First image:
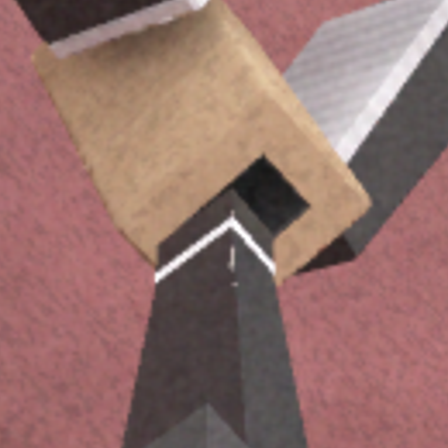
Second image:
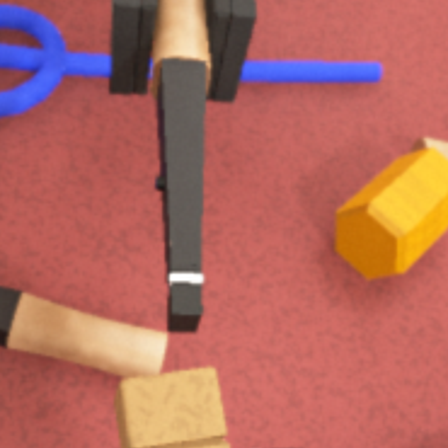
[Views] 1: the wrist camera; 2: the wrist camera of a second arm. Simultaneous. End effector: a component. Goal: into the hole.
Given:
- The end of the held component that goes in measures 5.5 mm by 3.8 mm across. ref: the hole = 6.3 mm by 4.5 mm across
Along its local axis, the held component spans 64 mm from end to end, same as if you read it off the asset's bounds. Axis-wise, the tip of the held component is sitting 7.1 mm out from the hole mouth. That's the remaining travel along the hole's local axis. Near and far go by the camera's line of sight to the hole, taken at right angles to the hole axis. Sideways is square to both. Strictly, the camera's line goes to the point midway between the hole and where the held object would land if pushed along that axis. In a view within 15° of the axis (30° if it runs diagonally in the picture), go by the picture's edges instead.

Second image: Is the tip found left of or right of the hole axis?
right
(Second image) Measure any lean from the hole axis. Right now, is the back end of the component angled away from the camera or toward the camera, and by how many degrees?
Away from the camera, 12 degrees
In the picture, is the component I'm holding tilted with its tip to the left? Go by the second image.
Yes
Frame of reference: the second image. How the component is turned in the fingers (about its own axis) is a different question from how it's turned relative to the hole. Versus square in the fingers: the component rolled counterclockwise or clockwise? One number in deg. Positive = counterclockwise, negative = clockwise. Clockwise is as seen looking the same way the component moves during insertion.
0
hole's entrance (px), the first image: (245,216)
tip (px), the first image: (215,237)
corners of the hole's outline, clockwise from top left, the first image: (183,226), (262,157), (307,206), (229,274)
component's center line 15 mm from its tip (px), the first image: (213,357)
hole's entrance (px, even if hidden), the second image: (161,383)
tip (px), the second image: (184,323)
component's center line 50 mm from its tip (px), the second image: (179,13)
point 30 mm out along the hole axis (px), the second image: (123,148)
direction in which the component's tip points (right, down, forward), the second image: [0.02, 0.92, -0.39]
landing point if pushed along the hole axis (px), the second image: (194,380)
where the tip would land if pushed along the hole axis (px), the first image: (186,187)
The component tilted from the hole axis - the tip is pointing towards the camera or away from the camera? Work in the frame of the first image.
away
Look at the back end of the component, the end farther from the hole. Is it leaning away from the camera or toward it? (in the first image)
Toward it
